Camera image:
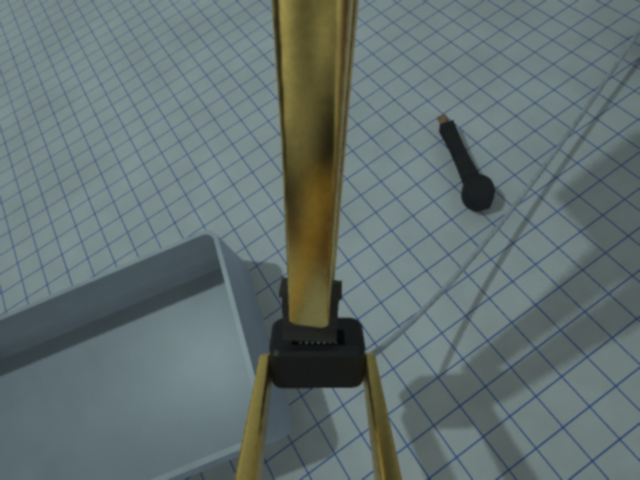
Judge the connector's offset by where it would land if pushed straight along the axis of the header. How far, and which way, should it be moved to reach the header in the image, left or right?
3 mm right

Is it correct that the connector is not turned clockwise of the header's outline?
No

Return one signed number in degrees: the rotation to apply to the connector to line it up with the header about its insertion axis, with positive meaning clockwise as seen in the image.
-3.0

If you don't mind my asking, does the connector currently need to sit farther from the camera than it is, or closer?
farther

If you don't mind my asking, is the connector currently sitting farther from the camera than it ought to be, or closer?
closer

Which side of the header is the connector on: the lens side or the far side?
the lens side

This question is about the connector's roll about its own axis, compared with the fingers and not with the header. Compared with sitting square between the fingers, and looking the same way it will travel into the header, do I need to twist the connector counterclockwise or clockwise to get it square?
clockwise

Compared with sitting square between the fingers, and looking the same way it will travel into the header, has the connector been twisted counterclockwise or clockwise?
counterclockwise

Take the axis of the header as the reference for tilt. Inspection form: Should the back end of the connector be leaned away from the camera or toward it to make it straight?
The back end should be leaned 3.3° away from the camera.

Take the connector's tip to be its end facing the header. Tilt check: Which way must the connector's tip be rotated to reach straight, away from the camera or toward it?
The tip must be rotated 3.3° toward the camera.
